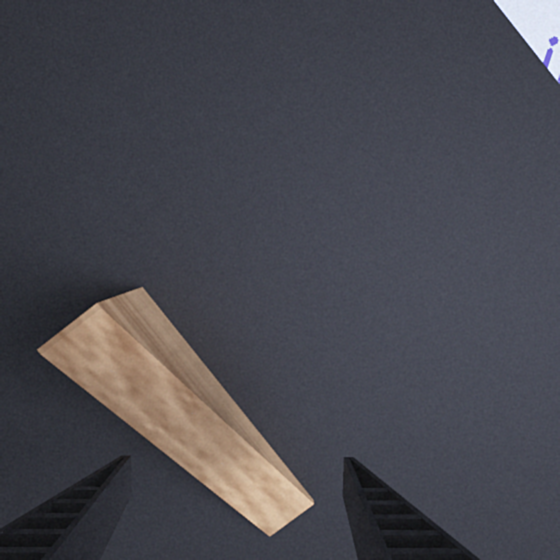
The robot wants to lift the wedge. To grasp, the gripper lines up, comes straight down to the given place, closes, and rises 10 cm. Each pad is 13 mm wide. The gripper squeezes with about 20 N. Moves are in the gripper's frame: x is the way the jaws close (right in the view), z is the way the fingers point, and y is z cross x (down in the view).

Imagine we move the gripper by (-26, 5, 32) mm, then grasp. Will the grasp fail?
Yes.

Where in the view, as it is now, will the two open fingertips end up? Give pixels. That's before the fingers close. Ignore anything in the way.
(89, 443) and (262, 444)

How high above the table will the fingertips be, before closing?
17 mm
